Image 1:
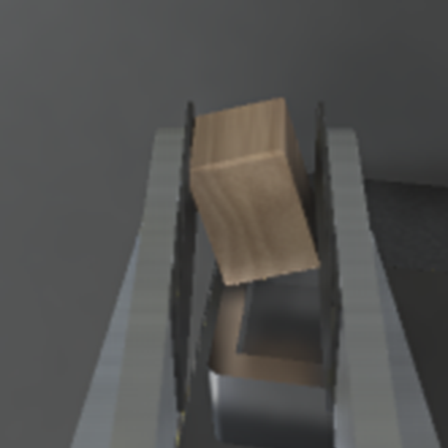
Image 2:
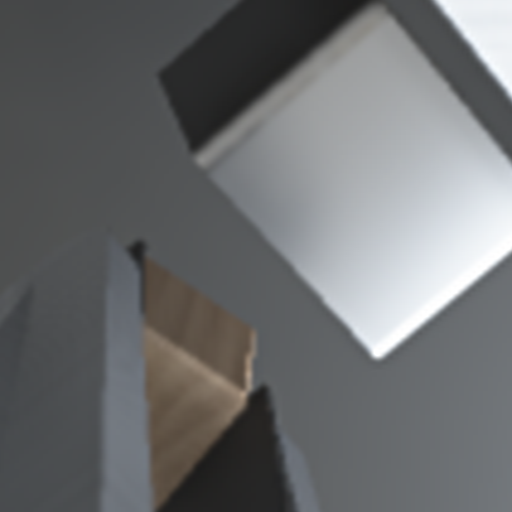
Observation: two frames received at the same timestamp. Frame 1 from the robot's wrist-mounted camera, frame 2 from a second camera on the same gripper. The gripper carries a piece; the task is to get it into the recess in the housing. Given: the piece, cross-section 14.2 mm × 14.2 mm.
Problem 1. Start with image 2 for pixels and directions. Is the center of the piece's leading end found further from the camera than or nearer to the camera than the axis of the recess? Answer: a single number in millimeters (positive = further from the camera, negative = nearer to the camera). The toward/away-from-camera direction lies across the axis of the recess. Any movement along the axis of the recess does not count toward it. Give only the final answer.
+3.5

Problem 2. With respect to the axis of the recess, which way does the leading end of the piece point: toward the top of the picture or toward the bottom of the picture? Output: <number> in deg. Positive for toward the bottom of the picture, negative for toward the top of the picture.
-10.2

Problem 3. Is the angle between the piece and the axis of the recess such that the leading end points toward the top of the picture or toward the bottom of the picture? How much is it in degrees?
Up, 10.2°

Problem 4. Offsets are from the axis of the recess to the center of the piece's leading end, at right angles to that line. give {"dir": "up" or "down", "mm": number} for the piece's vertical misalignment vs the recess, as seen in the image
{"dir": "down", "mm": 3.2}

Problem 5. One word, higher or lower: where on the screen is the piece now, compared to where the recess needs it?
lower

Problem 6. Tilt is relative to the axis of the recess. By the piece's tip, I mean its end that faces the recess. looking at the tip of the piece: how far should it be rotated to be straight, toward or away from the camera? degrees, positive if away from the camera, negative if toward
+14.7°

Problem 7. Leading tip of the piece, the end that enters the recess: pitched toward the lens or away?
Toward the lens

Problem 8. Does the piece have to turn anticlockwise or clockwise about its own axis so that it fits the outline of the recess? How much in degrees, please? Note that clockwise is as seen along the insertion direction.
Clockwise, 9.1°

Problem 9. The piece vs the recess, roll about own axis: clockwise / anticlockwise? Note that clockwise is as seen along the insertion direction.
Anticlockwise
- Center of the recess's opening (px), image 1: [301, 308]
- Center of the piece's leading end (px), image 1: [273, 246]
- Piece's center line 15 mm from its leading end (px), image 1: [247, 167]
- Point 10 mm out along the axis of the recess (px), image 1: [300, 268]
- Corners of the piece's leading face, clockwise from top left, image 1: [234, 226], [313, 209], [316, 267], [230, 284]
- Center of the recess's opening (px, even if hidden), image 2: [265, 212]
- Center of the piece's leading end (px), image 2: [192, 321]
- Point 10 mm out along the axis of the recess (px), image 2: [181, 284]
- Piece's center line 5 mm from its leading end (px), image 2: [162, 359]
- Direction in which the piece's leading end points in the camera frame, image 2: [0.58, -0.69, -0.43]
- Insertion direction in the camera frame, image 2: [0.76, -0.63, -0.18]
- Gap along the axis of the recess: 12.0 mm
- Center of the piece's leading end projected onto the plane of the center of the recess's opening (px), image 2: [291, 237]
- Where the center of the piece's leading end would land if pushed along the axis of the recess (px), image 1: [275, 294]

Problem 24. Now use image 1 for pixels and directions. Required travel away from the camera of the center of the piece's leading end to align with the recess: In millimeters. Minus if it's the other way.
-2.6

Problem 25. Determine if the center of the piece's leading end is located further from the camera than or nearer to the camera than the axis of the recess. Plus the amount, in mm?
Further, 2.6 mm
